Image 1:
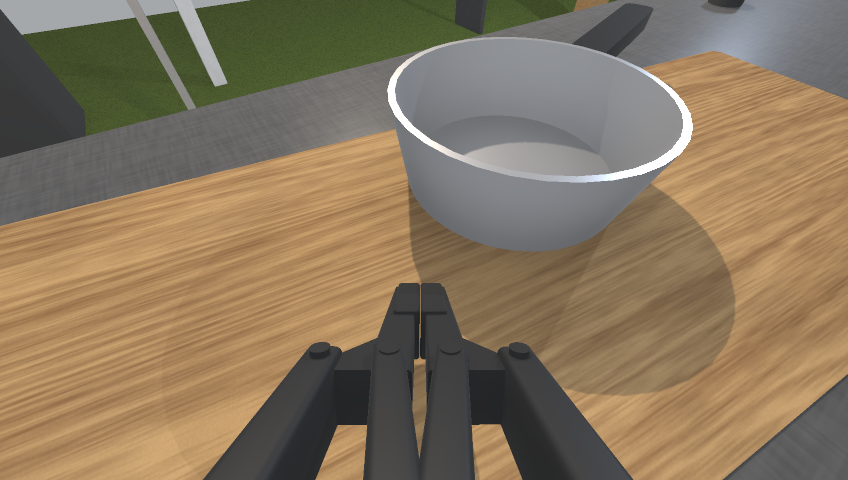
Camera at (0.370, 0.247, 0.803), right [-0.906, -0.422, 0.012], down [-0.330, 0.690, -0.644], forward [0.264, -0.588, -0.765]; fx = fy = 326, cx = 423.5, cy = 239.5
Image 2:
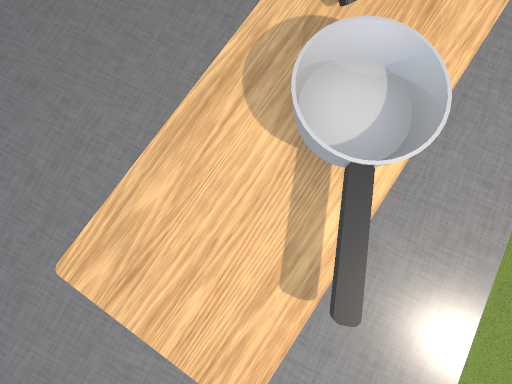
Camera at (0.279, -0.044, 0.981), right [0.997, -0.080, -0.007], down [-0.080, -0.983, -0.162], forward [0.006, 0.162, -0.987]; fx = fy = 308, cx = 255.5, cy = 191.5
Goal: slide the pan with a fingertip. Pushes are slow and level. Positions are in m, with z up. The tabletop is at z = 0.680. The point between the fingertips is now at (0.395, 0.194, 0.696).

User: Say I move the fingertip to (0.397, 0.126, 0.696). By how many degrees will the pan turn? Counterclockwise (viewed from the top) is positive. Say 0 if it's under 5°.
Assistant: 0

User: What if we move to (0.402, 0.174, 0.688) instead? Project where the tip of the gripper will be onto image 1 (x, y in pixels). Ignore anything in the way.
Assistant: (423, 271)

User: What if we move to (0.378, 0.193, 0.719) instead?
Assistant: (472, 288)

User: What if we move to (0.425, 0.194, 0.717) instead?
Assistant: (340, 240)

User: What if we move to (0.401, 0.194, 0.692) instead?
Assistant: (407, 303)

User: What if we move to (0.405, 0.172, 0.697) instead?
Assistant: (420, 251)

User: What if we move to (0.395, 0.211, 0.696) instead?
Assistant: (397, 346)

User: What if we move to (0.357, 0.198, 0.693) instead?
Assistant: (517, 361)
